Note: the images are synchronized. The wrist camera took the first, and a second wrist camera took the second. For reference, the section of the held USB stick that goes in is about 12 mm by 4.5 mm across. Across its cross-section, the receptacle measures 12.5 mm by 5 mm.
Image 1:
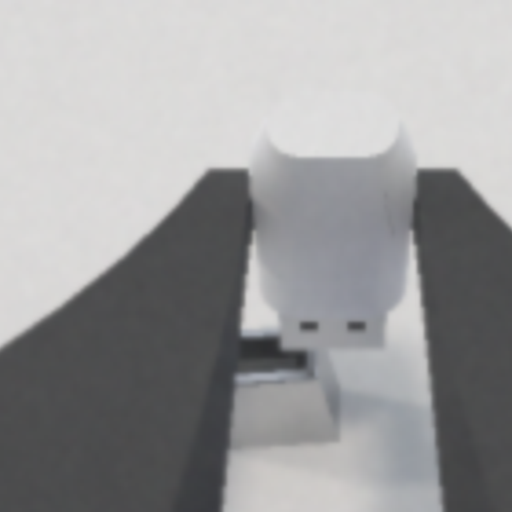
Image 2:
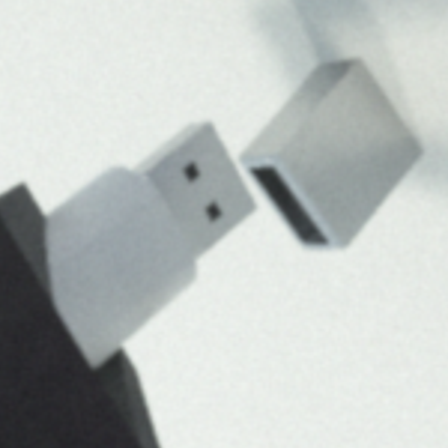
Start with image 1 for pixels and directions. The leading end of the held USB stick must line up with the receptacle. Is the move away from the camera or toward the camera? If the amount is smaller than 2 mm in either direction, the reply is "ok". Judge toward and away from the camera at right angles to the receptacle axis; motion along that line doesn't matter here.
away
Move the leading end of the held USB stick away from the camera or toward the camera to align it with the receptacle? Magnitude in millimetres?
away, 3.2 mm
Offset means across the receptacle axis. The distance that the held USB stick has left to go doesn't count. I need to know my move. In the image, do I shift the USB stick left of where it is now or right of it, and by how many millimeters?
Left of it, 9.3 mm
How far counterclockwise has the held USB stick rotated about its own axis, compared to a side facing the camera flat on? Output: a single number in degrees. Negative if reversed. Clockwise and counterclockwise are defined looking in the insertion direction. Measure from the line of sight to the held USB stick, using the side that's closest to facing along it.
0
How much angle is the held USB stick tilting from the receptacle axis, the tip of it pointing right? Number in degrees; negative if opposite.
-8
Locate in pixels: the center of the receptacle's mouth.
(255, 354)
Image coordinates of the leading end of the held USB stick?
(332, 333)
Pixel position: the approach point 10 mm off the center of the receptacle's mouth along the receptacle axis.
(238, 313)
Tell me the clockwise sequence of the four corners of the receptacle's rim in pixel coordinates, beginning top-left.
(204, 340), (307, 332), (307, 370), (202, 377)
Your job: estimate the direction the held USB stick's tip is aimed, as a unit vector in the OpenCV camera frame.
[0.00, 0.58, 0.82]
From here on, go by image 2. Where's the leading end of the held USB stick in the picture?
(224, 165)
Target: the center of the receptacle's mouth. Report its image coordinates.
(289, 205)
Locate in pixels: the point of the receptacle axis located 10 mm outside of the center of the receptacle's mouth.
(240, 264)
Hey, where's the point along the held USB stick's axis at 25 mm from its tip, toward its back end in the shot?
(69, 291)
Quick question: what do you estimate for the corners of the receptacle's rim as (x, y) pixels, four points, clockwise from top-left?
(247, 167), (274, 164), (331, 243), (303, 244)
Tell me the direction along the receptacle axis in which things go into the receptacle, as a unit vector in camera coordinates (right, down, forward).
[0.62, -0.69, 0.36]
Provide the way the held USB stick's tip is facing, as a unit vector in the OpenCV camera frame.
[0.71, -0.57, 0.40]
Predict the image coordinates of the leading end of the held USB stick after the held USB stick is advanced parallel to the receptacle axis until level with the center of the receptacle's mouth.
(244, 142)
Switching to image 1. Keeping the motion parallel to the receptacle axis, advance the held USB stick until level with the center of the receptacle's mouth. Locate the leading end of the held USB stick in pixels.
(337, 349)
